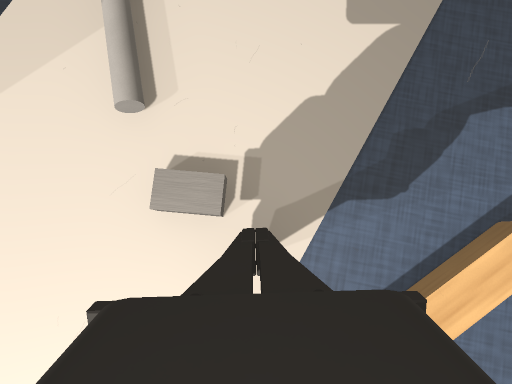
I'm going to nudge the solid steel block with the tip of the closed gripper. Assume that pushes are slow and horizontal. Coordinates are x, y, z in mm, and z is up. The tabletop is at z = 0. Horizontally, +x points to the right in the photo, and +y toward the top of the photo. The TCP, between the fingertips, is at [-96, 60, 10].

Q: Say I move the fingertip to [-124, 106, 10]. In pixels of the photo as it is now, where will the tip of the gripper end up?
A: [206, 163]

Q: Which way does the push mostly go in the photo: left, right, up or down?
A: up

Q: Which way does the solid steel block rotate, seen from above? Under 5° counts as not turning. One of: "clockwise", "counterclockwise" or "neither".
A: counterclockwise

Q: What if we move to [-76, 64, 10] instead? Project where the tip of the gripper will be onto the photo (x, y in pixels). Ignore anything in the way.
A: [289, 234]

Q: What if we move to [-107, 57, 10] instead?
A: [235, 247]

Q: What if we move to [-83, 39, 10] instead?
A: [277, 281]
